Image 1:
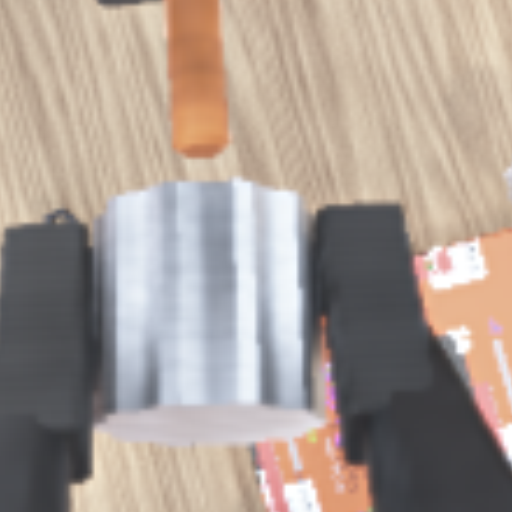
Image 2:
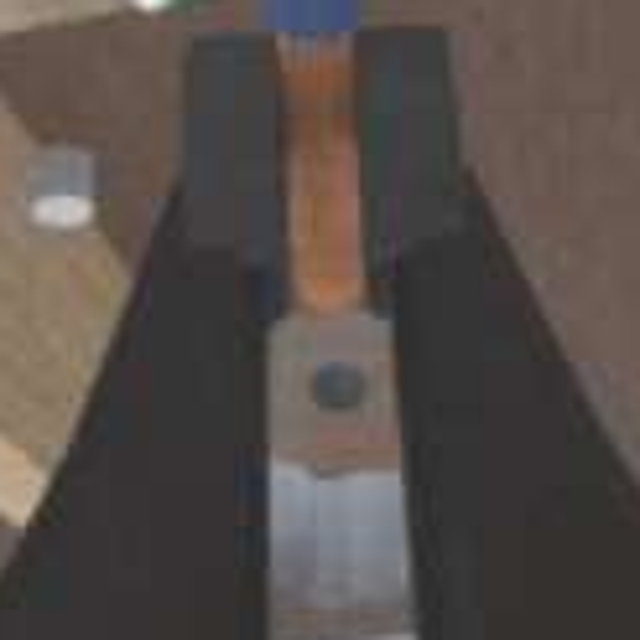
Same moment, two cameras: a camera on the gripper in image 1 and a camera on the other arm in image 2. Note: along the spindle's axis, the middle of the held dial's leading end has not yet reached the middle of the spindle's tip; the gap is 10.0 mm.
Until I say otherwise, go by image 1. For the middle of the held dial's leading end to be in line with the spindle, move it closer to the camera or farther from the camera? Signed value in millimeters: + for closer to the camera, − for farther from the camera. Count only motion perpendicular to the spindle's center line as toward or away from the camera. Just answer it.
-4.7
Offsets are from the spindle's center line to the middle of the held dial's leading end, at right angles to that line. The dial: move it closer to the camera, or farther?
Farther
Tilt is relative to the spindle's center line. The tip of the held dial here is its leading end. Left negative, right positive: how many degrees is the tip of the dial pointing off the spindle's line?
2.2°
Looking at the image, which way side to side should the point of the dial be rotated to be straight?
Left
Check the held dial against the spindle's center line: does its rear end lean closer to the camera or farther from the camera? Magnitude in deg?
Closer, 1.1 degrees
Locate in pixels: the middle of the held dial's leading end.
(204, 219)
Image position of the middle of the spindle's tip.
(201, 151)
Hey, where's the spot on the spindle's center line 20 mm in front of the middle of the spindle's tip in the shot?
(212, 318)
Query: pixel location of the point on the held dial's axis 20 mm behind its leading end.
(208, 399)
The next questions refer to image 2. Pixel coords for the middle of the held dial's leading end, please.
(339, 388)
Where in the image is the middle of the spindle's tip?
(330, 293)
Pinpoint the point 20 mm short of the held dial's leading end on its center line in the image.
(340, 501)
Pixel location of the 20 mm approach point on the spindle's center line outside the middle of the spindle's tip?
(337, 411)
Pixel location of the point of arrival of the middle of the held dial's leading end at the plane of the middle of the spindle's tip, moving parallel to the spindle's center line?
(336, 326)
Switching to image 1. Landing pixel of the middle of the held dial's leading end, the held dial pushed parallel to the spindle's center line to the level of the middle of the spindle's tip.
(199, 135)
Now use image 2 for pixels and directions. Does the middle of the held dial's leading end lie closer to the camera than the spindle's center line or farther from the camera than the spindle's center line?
Closer
